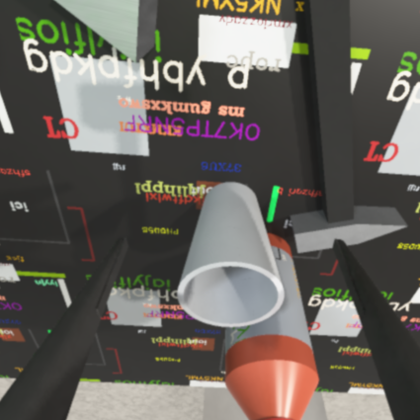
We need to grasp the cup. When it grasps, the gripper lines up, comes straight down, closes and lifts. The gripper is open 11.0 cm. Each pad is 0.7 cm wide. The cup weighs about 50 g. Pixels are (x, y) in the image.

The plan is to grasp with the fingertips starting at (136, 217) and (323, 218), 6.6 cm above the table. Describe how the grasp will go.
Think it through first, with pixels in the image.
Way in: clear.
Between the pads: nothing. They close 0.8 cm to the side of it.
Answer: The fingers miss it, and close on air.
